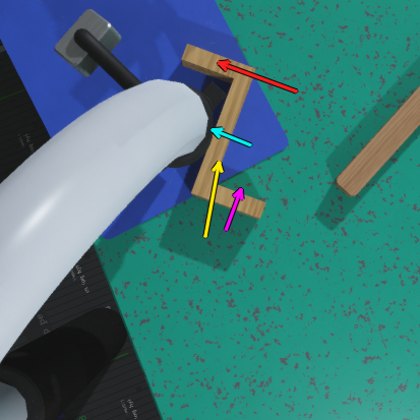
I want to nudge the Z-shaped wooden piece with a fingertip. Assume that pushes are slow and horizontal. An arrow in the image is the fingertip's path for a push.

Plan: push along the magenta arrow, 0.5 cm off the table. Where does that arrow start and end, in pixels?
From (226, 229) to (240, 189)

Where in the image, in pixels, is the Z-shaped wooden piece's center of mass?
(223, 132)

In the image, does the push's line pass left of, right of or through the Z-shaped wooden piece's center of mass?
Right of it

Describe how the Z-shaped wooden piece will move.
It slides, and turns counterclockwise by about 10° (seen from above).
